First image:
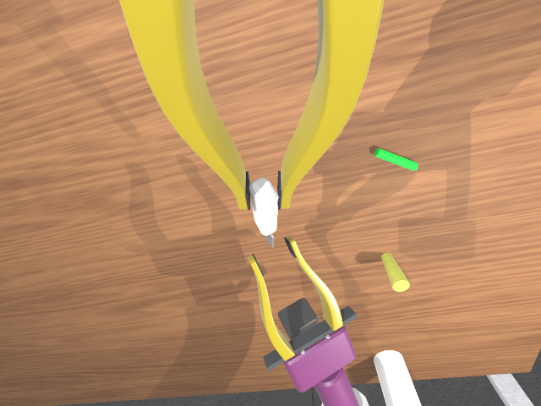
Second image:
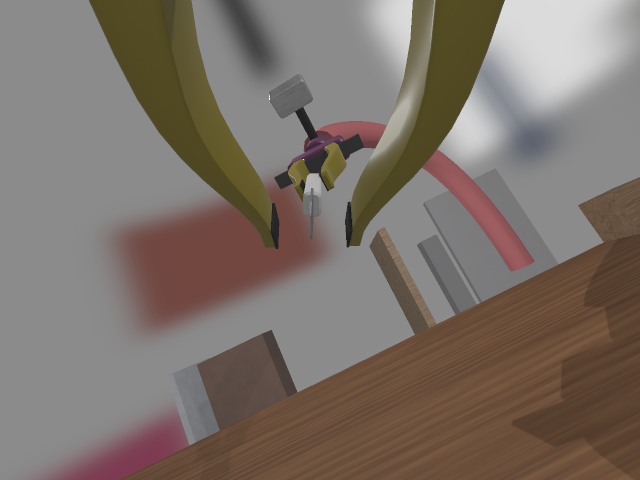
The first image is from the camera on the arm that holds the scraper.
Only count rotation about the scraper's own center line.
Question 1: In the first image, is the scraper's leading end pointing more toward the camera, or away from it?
away
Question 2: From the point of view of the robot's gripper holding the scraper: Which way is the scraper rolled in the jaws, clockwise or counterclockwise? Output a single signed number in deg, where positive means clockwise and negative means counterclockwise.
-27
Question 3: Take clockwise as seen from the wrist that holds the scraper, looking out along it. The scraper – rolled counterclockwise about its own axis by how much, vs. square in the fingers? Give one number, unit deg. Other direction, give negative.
27
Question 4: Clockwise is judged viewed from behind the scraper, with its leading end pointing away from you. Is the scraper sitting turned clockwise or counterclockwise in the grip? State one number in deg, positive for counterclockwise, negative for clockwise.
27
